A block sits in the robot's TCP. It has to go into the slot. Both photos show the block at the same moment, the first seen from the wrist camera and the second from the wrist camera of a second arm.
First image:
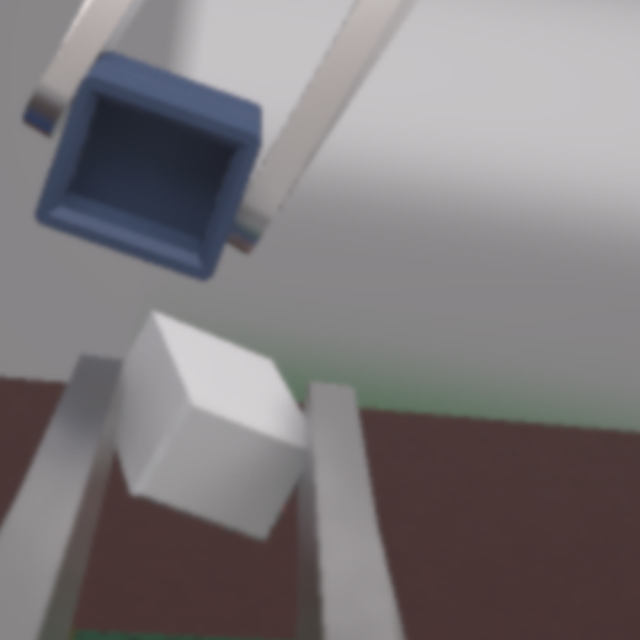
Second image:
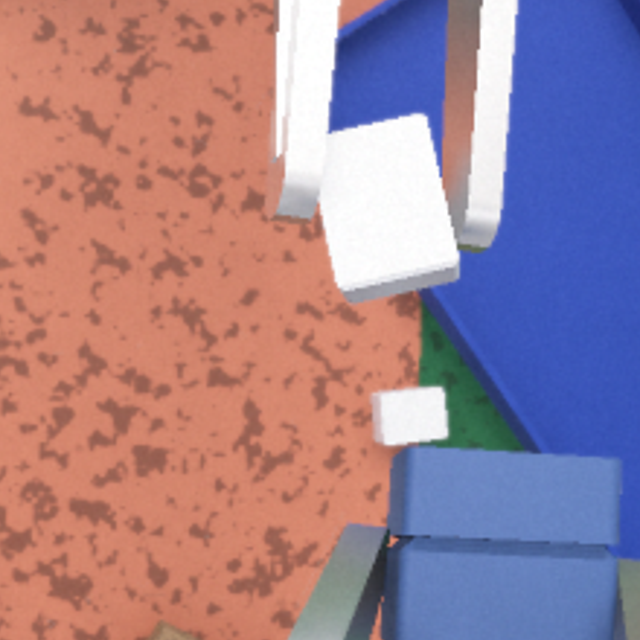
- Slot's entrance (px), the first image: [147, 179]
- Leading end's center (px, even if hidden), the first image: [186, 377]
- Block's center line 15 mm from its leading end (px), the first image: [214, 442]
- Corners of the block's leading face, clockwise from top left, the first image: [153, 315], [261, 360], [217, 437], [109, 395]
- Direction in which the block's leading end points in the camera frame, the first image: [-0.26, -0.26, 0.93]
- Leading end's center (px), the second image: [402, 285]
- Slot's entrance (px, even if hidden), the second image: [501, 458]
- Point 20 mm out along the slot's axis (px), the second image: [509, 299]
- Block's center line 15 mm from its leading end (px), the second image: [378, 181]
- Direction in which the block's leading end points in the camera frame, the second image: [0.23, 0.96, -0.14]
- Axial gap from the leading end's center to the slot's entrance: 24 mm
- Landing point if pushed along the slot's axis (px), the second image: [390, 461]
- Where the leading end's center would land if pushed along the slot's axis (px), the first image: [197, 310]
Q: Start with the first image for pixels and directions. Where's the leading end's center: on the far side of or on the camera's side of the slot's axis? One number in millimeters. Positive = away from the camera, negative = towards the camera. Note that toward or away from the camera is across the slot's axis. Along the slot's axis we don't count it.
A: 16
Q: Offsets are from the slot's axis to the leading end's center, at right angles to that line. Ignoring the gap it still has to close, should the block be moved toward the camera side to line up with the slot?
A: Yes
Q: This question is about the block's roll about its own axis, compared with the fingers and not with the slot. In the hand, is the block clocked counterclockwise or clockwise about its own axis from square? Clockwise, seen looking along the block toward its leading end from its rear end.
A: Clockwise
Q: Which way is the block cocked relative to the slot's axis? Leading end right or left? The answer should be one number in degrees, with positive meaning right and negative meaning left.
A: -16
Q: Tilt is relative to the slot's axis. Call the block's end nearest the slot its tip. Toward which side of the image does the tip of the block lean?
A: Left
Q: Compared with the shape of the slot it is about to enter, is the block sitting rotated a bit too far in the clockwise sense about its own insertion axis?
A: Yes
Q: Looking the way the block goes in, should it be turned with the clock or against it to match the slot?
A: Against it
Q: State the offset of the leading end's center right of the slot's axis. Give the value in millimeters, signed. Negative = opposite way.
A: 11
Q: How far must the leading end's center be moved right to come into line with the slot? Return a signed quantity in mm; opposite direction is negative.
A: -11
